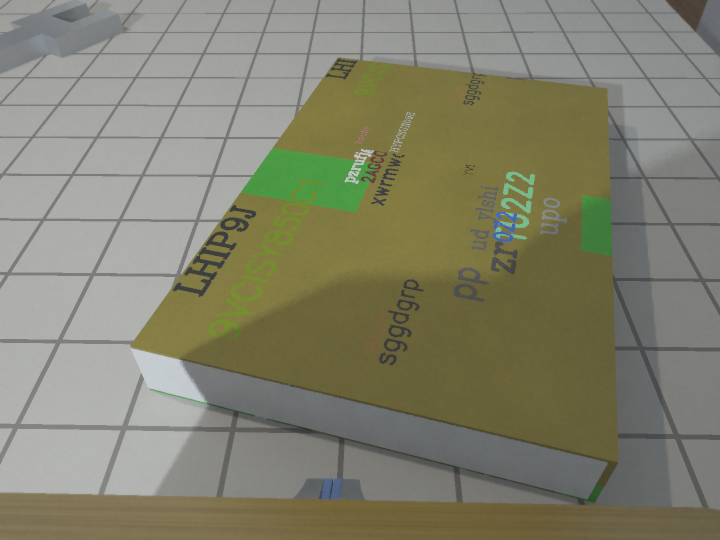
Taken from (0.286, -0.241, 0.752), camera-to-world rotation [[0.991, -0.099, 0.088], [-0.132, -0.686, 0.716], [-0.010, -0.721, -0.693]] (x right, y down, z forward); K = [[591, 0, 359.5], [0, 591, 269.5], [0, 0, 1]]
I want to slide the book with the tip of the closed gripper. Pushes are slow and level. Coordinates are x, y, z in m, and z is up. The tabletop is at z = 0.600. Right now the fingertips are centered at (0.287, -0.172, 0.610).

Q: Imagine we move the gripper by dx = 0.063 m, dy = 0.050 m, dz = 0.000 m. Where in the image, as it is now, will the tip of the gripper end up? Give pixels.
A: (514, 316)

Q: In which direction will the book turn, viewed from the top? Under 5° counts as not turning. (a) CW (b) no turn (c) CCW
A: c

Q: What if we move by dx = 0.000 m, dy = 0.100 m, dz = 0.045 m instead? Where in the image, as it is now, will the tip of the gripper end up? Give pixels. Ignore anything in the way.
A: (296, 127)
